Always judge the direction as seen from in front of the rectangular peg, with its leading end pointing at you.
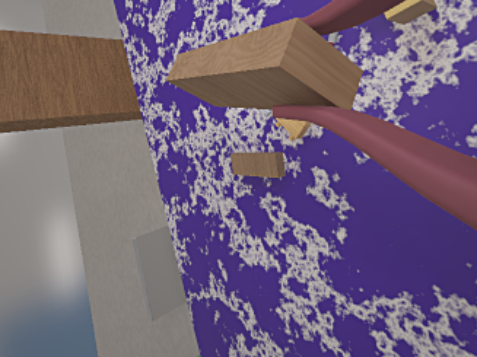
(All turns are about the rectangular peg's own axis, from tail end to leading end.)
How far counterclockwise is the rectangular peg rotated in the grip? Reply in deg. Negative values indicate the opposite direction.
26
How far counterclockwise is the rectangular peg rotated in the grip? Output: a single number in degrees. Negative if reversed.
26
